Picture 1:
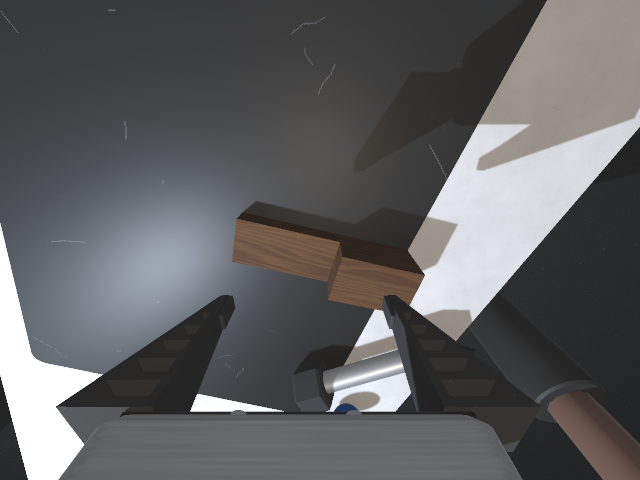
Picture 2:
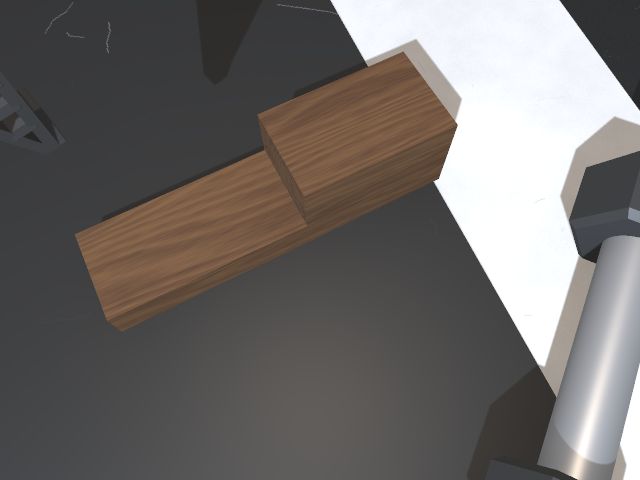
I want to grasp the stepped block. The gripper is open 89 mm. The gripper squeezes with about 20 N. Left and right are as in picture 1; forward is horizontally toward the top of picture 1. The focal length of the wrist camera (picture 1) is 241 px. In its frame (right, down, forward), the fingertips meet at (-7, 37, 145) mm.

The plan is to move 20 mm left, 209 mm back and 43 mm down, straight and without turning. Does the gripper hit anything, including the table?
No

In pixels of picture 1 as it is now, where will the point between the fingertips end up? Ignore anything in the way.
(295, 423)
